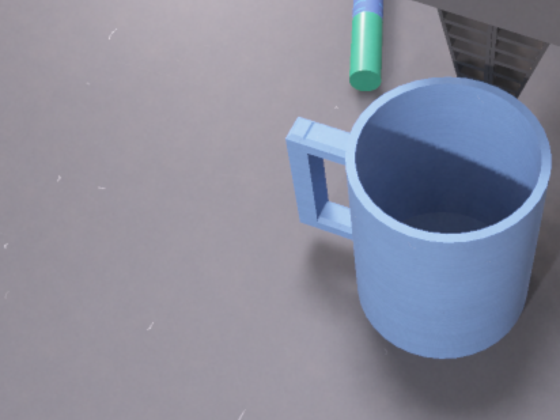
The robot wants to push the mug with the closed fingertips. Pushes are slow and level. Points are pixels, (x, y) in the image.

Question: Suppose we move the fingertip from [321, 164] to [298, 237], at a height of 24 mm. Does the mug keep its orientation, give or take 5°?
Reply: No.

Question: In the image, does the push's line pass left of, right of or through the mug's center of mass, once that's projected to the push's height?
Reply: Left of it

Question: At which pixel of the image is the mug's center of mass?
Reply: [430, 227]

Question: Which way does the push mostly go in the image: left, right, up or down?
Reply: down
